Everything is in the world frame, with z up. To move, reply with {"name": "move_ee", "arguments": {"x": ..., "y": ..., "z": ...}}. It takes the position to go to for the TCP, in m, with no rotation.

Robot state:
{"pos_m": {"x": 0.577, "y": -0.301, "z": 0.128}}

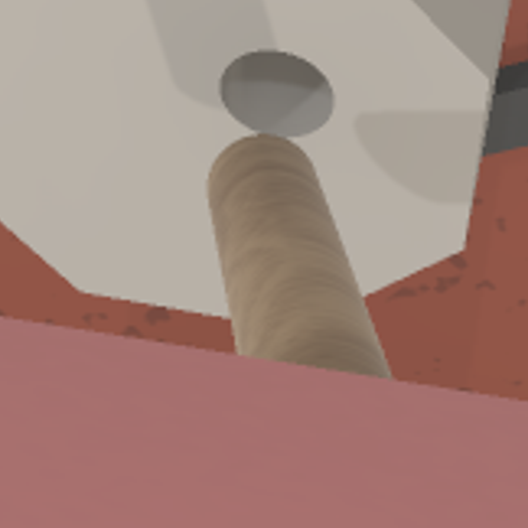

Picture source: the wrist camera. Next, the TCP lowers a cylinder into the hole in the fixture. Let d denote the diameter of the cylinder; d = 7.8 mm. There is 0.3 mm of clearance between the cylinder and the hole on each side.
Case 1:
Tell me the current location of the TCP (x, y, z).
{"x": 0.577, "y": -0.301, "z": 0.128}
